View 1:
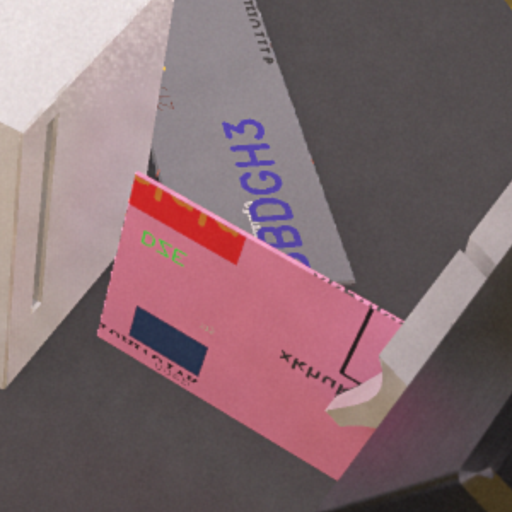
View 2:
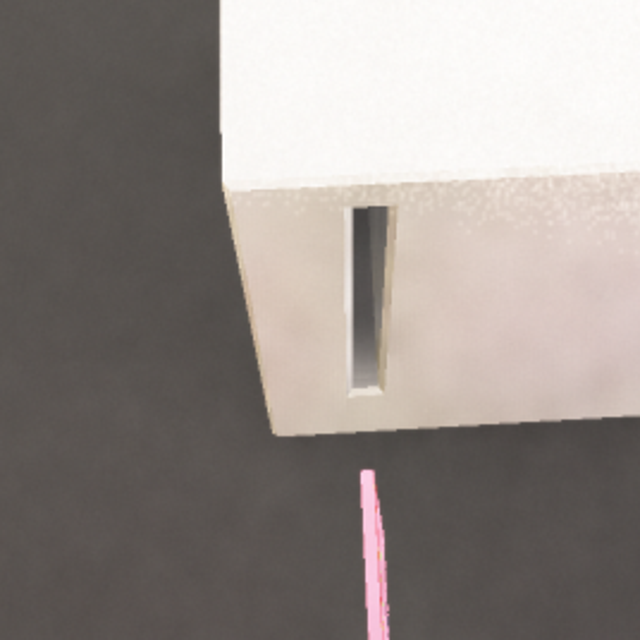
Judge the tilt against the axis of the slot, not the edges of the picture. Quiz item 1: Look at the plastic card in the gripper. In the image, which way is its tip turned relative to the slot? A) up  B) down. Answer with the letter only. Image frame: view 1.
A
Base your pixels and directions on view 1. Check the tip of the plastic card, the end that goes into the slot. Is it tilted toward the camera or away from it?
Toward the camera
